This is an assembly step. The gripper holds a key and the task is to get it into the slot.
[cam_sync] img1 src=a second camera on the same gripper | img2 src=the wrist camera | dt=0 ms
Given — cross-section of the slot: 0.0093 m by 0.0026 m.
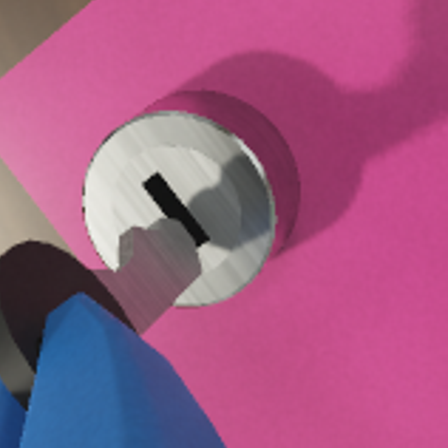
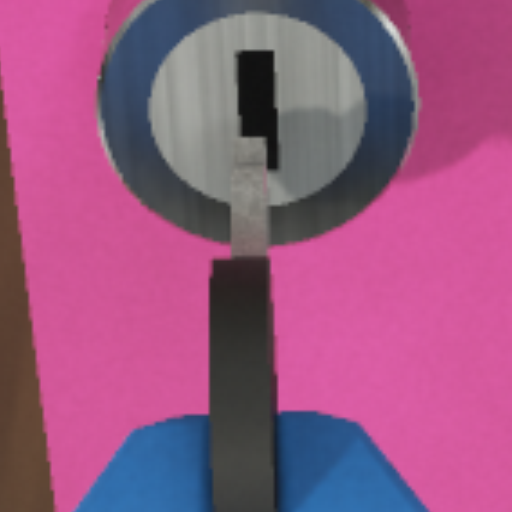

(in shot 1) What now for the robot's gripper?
Shift the key 0.001 m left and 0.002 m toward the top of the picture. Then push it straight in.
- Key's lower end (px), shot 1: (179, 235)
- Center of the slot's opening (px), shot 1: (175, 211)
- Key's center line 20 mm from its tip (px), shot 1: (114, 296)
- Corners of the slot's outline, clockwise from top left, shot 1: (140, 183), (158, 170), (210, 239), (193, 251)
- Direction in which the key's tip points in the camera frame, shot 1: [0.36, -0.19, 0.91]
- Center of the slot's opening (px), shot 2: (257, 112)
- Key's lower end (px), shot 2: (250, 154)
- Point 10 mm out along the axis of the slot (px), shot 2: (257, 183)
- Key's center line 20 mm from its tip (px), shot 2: (249, 312)
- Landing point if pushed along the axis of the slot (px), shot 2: (251, 142)
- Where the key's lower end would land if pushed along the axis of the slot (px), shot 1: (184, 230)
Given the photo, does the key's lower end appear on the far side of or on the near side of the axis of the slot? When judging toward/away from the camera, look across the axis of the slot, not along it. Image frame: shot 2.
Far side
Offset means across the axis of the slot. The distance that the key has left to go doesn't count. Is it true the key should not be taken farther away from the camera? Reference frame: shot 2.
Yes
